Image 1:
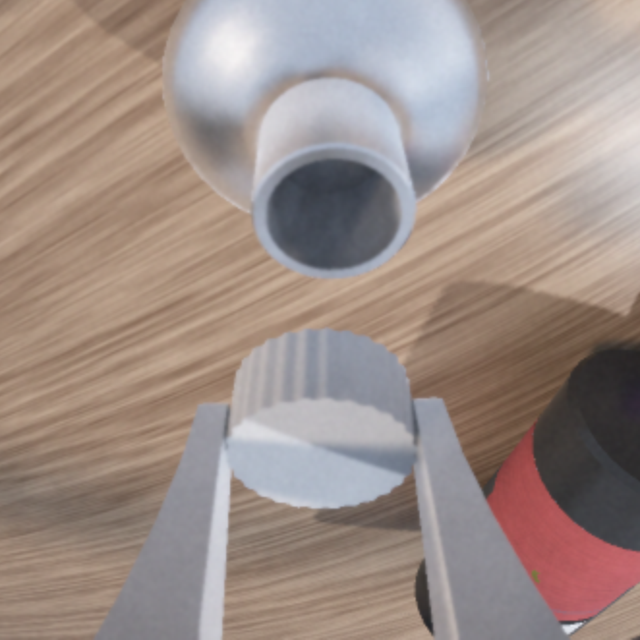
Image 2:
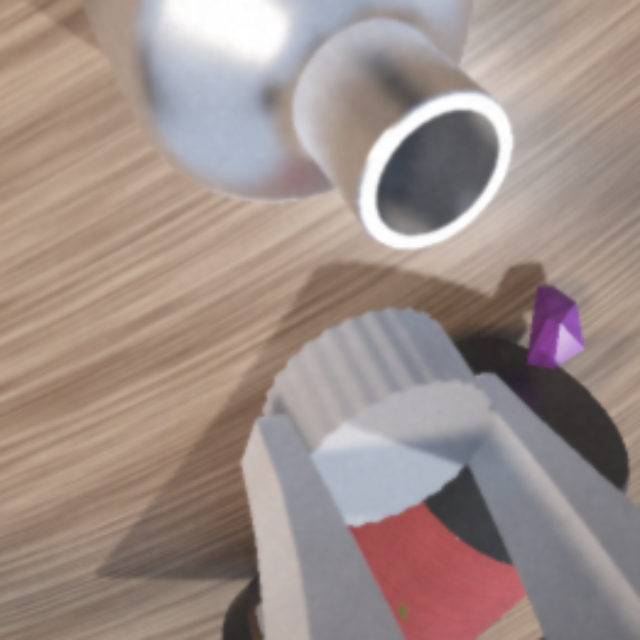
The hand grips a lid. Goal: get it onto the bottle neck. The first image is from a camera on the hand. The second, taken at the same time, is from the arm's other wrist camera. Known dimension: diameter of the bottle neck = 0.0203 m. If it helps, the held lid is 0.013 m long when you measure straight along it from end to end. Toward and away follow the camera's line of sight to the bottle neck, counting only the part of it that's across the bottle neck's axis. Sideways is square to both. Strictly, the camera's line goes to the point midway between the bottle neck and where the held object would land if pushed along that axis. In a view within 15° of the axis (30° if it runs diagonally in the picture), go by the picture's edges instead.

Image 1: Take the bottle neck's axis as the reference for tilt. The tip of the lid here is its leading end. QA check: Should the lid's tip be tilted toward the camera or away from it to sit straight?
The tip should be tilted 1.9° toward the camera.
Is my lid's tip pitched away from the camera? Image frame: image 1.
Yes.
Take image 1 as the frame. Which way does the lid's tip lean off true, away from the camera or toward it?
Away
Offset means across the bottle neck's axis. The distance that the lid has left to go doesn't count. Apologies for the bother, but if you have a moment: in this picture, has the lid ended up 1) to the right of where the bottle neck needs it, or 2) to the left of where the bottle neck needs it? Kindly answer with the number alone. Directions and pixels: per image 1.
2
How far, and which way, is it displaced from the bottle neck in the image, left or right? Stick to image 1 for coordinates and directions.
2.6 mm left
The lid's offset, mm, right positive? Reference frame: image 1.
-2.6 mm
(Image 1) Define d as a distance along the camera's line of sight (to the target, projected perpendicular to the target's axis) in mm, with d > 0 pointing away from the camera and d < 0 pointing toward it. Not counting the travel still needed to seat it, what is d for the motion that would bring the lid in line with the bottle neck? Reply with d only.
-31.1
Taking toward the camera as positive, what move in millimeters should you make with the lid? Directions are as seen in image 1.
31.1 mm
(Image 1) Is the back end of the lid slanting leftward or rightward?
It slants leftward.
